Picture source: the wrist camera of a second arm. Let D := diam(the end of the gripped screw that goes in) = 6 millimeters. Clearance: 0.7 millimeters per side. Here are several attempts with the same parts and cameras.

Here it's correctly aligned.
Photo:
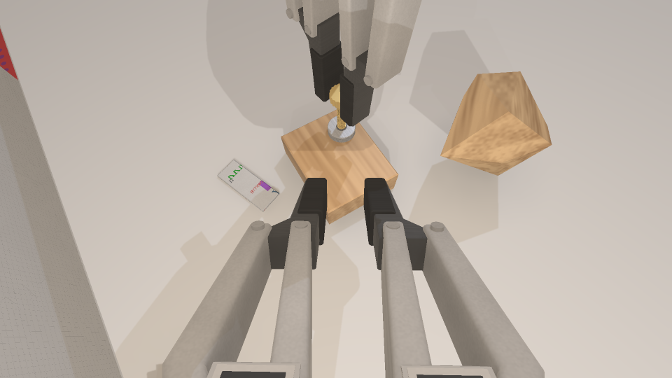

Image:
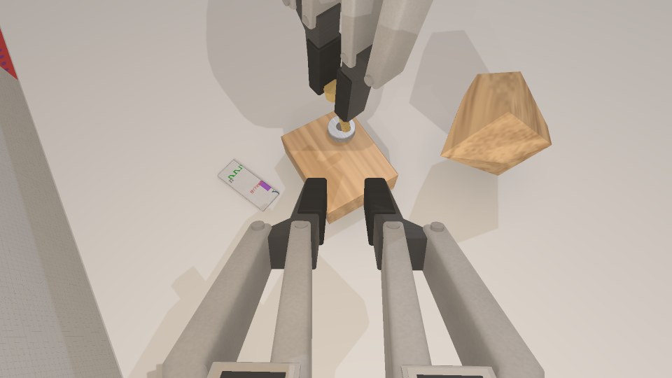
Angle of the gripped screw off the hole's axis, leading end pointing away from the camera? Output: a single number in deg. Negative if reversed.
-13.2
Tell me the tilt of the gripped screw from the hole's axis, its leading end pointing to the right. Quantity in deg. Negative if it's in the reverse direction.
11.3
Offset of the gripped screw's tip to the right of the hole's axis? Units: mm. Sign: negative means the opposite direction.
3.3
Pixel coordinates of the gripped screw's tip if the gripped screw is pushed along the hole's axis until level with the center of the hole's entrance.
[346, 139]
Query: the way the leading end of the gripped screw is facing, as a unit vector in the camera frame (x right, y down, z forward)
[0.21, 0.59, 0.78]

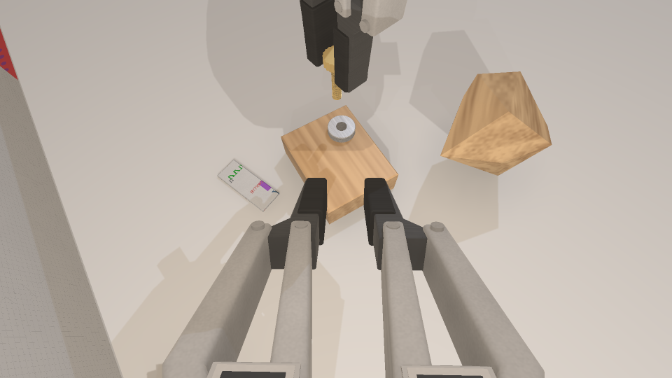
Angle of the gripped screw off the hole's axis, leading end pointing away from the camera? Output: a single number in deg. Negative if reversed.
0.0
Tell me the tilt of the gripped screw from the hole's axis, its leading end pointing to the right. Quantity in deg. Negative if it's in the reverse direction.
0.0
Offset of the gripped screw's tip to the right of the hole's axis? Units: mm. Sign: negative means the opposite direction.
-2.8
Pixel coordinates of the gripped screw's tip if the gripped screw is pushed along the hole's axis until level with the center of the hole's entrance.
[337, 120]
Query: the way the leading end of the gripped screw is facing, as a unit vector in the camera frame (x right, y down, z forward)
[0.02, 0.40, 0.91]

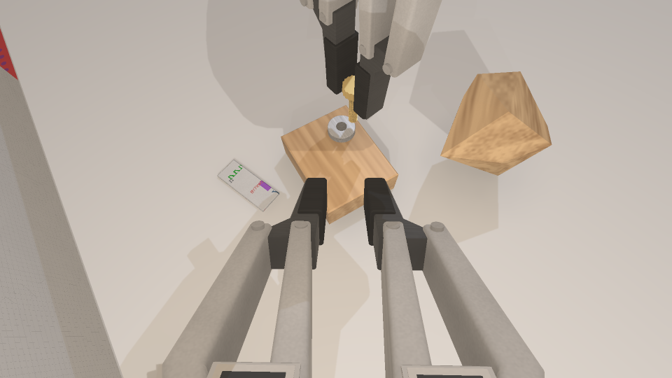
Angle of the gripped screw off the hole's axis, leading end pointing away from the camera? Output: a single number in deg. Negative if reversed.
0.4
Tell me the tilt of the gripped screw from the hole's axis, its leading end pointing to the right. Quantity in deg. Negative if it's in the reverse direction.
-0.2
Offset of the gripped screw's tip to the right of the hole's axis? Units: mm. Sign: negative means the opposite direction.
7.5
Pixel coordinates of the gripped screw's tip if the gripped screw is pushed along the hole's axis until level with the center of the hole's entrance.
[352, 125]
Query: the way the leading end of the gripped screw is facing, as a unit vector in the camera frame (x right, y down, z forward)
[0.02, 0.40, 0.92]

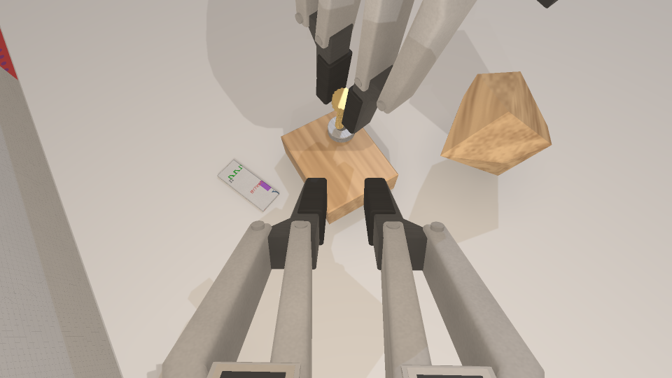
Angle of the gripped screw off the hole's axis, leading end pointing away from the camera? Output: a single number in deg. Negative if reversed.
8.0
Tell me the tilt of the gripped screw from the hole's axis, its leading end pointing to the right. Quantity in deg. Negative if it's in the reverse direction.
-5.9
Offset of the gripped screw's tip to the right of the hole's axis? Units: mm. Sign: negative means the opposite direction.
-1.5
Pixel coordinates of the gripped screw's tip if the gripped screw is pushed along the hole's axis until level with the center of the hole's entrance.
[339, 128]
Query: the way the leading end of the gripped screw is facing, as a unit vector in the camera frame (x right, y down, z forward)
[-0.08, 0.27, 0.96]
